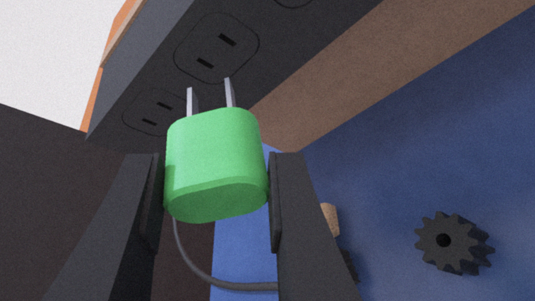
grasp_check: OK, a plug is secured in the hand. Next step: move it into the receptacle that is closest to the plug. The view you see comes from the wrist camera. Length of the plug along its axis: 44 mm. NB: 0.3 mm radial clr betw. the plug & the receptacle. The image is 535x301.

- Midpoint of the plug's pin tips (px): (210, 89)
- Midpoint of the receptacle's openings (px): (216, 52)
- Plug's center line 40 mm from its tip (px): (216, 192)
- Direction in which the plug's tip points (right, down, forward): [-0.10, -0.76, 0.64]
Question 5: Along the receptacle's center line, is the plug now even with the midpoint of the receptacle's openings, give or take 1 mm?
No
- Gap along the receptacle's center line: 0.0139 m
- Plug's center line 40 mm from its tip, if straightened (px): (214, 198)
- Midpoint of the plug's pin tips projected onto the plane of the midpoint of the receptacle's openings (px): (210, 61)
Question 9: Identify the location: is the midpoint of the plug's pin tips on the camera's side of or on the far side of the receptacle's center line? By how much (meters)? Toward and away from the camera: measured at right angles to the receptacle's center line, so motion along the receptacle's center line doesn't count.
Far side, 0.0040 m
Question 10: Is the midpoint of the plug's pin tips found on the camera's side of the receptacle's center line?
No
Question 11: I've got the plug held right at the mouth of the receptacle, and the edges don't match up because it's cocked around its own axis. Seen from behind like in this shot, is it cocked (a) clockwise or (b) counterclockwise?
a
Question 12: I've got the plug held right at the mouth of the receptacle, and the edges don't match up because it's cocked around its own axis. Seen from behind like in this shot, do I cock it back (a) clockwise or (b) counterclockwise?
b
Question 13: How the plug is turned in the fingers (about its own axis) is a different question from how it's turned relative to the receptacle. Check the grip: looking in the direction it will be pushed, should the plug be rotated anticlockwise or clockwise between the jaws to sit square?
It should be rotated clockwise between the jaws.
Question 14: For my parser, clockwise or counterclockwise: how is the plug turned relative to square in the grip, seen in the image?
counterclockwise
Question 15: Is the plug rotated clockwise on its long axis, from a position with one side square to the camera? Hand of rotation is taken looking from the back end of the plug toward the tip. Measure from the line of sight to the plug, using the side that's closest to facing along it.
No
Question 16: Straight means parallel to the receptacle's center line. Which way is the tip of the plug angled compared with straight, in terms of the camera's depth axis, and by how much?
Away from the camera, 4°
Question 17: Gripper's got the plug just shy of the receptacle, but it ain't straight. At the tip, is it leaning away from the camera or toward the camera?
Away
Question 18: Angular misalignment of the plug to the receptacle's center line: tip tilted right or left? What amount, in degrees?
Left, 1 degree
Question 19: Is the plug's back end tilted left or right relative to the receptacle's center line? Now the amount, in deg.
Right, 1 degree
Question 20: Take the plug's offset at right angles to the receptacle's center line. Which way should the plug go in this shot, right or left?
It should go right.
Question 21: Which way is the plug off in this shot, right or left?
It's off to the left.
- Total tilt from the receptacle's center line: 5 degrees
